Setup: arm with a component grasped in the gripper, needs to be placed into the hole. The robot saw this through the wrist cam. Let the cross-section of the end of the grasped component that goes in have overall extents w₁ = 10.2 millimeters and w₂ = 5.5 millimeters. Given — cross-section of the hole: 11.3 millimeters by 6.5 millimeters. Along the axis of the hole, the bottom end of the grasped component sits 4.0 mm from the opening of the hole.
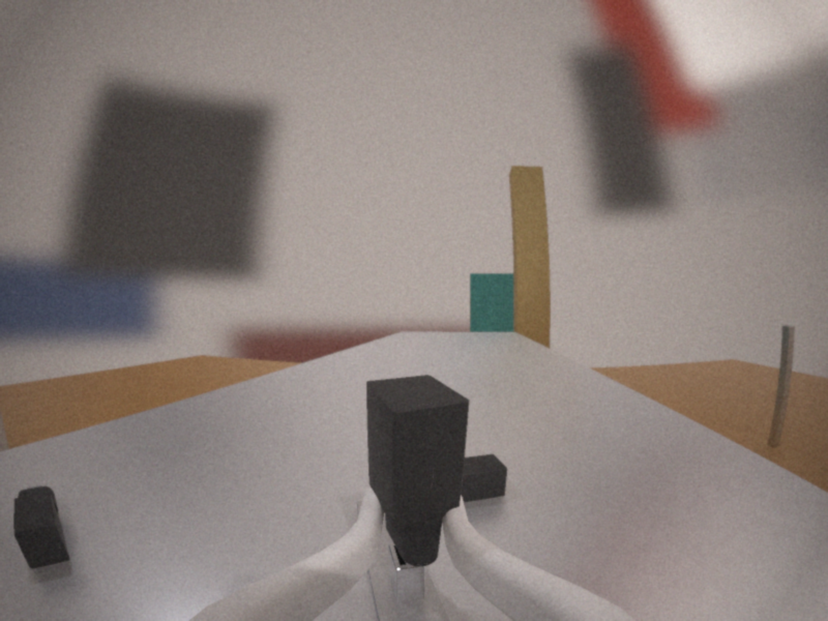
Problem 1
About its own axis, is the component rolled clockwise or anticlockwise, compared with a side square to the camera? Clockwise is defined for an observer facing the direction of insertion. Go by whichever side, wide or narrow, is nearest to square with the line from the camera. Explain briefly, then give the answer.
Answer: Across its tip, its midline runs from [402, 558] to [417, 553]
Square to the camera, that would run from [402, 555] to [418, 556]
So it's rolled about 24° anticlockwise
Final answer: Anticlockwise

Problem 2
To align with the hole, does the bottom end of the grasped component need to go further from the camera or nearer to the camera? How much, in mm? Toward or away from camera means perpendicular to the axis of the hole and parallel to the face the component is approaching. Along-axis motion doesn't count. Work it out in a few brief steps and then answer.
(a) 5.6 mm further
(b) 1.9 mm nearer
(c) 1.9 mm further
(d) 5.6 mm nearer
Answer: Tip at [410, 555], hole at [406, 554]
Gap along the axis ≈ 4.0 mm
Pushed straight in, it lands at [410, 564]
Its miss has a component of 10.5 px nearer to the camera
Scale that way ≈ 1.86 px/mm
Offset = 10.5 / 1.86 = 5.6 mm
Final answer: a

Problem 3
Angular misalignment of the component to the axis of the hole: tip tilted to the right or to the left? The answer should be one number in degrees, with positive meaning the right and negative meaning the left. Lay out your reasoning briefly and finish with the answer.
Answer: Tip at [410, 555]
50 mm back along its center line: [413, 420]
If it were straight, that would be at [409, 412]
The difference has a component of 3.6 px to the right
At about 3.86 px/mm, that's 3.6 / 3.86 = 0.9 mm
Its tail end leans asin(0.9 / 50) = 1° that way, so its tip points to the left
Final answer: -1

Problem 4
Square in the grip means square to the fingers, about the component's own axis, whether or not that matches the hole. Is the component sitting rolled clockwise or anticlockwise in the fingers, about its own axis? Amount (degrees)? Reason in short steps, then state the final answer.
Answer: Across its tip, its midline runs from [402, 558] to [417, 553]
Square in the fingers, that would run from [402, 555] to [418, 556]
So it's rolled about 23° anticlockwise
Final answer: Anticlockwise, 23°

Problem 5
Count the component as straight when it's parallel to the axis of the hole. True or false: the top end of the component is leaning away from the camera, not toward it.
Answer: False

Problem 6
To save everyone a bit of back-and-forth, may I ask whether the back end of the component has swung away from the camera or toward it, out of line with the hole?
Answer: Toward
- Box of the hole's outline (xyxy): [393, 543, 419, 565]
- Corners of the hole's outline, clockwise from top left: [393, 545], [411, 543], [419, 562], [399, 565]
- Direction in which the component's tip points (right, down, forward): [-0.02, 0.99, 0.11]
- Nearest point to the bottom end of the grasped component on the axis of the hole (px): [405, 545]
